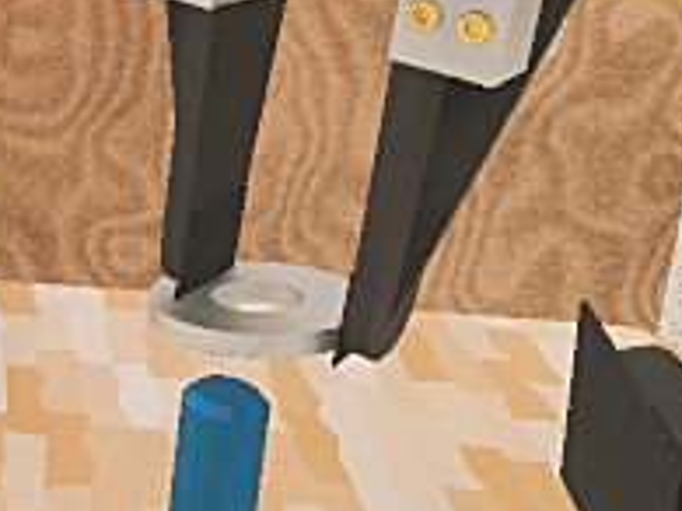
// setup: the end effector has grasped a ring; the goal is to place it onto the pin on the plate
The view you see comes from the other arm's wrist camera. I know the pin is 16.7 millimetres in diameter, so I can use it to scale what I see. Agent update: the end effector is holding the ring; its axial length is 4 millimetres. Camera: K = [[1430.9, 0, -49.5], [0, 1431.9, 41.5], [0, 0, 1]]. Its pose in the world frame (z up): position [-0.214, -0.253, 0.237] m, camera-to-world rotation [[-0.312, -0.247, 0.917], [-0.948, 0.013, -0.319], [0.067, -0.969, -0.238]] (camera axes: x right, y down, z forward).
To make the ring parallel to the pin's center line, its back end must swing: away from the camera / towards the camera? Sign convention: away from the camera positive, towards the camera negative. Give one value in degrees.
-3
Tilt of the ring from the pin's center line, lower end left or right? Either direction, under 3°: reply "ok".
Right
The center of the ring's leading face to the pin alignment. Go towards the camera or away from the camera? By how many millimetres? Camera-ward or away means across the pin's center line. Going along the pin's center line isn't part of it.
1.8 mm away
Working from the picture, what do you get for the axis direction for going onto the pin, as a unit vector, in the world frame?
[0.00, 0.00, -1.00]
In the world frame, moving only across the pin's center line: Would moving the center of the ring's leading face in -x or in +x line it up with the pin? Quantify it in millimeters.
3.6 mm +x
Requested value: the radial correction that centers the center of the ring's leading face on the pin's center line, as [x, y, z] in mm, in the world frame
[3.6, 2.3, 0.0]
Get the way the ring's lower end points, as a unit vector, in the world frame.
[-0.11, -0.08, -0.99]
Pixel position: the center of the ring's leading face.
(257, 318)
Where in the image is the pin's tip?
(227, 390)
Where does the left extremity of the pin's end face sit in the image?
(193, 384)
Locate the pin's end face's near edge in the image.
(225, 405)
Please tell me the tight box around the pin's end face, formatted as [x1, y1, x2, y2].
[193, 375, 260, 406]
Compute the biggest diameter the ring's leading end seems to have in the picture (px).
220
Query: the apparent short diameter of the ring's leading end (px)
76
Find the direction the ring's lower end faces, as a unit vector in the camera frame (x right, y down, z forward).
[0.04, 0.99, 0.16]
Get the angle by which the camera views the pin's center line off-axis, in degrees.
64
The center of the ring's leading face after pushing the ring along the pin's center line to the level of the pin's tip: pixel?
(247, 398)
